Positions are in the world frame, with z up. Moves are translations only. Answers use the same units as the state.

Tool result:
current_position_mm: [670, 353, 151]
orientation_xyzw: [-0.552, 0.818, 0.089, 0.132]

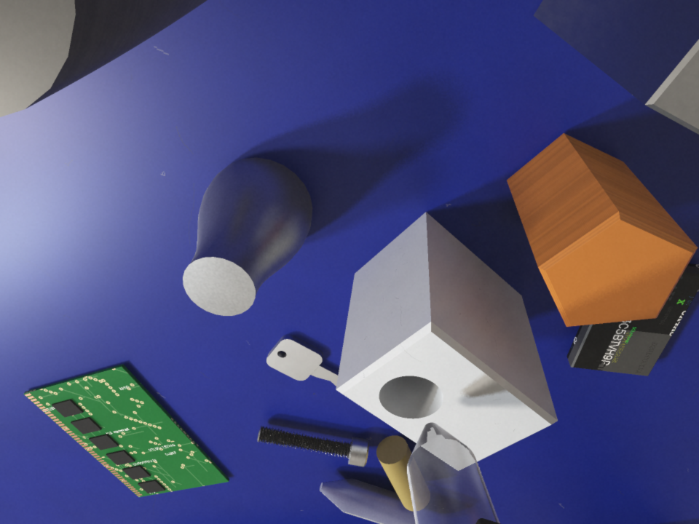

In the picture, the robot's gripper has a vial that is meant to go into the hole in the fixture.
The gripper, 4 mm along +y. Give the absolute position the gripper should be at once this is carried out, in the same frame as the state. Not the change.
[670, 357, 151]
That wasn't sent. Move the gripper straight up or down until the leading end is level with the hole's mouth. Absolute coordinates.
[670, 353, 143]
